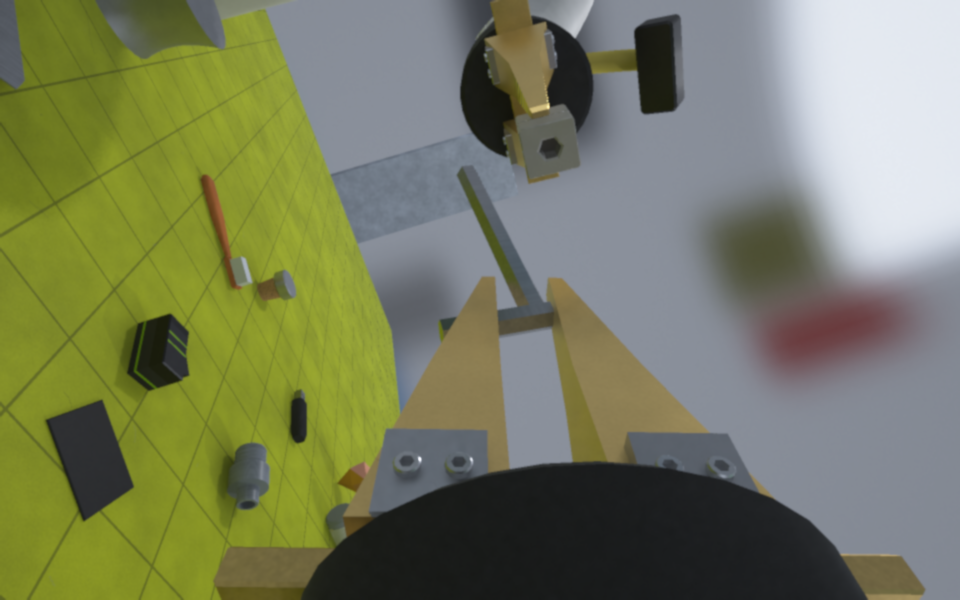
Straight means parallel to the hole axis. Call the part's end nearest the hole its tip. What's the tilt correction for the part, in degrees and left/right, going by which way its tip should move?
13° right
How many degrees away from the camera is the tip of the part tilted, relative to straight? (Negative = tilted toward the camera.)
-16°
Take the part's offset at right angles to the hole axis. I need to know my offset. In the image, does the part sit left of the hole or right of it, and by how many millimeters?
Left of it, 34 mm
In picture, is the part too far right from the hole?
No
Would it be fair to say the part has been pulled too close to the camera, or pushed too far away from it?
pushed
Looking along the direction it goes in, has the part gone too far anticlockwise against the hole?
No
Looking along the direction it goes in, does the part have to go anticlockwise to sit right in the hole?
Yes
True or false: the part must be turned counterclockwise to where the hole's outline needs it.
True
